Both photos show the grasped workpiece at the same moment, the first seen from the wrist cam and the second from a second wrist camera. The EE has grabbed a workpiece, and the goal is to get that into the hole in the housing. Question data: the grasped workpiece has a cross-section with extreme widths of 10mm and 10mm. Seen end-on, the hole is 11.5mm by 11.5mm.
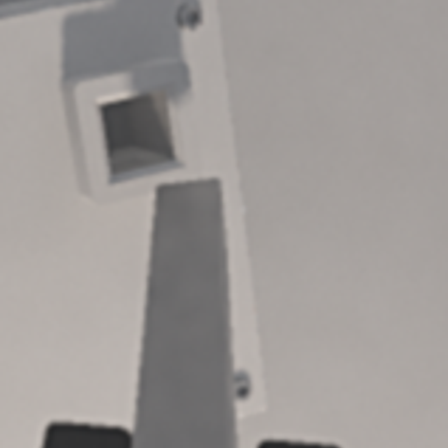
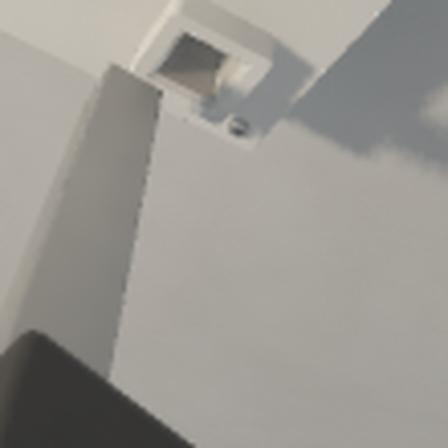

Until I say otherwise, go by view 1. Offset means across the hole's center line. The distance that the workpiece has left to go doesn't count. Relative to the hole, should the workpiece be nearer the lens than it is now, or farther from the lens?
Nearer

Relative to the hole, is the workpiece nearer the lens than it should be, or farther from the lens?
Farther

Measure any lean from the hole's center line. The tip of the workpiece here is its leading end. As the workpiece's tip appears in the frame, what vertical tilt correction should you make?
Tip tilted down

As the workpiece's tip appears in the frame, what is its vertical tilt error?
Tip tilted up

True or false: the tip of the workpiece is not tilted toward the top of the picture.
False

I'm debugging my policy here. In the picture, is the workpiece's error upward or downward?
Downward

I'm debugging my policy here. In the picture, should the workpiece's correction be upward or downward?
Upward

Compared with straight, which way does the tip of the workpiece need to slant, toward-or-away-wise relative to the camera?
Toward the camera

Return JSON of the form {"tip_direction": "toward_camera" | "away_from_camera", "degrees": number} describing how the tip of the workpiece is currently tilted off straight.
{"tip_direction": "away_from_camera", "degrees": 19}
